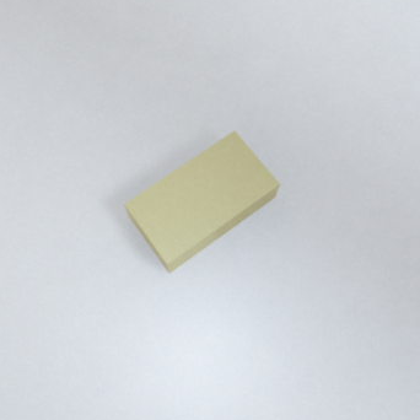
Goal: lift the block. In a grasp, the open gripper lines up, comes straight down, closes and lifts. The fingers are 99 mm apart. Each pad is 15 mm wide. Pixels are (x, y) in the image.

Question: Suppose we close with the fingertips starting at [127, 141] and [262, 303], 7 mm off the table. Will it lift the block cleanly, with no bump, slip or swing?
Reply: Yes
